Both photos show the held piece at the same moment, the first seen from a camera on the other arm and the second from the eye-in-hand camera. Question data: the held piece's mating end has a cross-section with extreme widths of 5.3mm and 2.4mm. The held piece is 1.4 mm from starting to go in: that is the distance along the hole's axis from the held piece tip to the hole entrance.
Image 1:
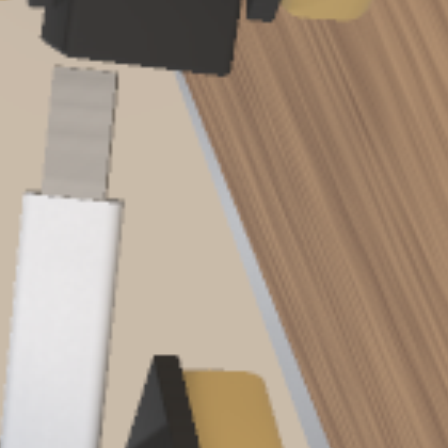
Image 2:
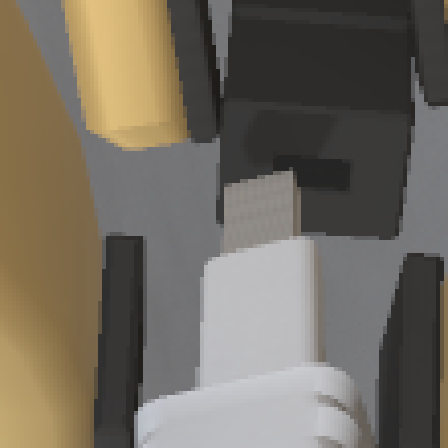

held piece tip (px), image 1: (86, 69)
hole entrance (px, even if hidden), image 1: (133, 59)
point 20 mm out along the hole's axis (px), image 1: (98, 290)
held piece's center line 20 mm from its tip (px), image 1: (63, 305)
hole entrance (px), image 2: (313, 174)
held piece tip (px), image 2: (263, 190)
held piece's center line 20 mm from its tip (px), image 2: (261, 341)
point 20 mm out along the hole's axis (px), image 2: (305, 342)
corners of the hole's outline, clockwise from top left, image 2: (276, 156), (352, 162), (348, 192), (274, 187)
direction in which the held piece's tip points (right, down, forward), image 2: [0.00, -0.67, 0.74]
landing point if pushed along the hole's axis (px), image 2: (263, 179)
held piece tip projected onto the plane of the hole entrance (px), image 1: (88, 52)
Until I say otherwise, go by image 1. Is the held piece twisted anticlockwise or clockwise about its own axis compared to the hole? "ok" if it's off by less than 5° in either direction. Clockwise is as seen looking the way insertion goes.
anticlockwise
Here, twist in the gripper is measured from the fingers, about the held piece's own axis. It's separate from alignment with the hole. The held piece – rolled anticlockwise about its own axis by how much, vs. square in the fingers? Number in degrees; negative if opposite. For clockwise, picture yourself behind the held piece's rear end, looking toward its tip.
+19
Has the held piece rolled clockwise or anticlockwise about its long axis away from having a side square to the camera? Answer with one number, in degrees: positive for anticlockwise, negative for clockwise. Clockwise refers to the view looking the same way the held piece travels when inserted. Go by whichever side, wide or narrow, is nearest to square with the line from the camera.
+7
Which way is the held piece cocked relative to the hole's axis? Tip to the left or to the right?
left
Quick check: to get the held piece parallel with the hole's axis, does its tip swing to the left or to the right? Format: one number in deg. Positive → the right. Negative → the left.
+3
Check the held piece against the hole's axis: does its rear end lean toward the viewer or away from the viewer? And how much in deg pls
4° toward
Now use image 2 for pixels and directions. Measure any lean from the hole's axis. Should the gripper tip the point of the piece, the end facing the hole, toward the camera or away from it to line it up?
Toward the camera
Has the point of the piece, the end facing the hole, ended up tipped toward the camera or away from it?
Away from it
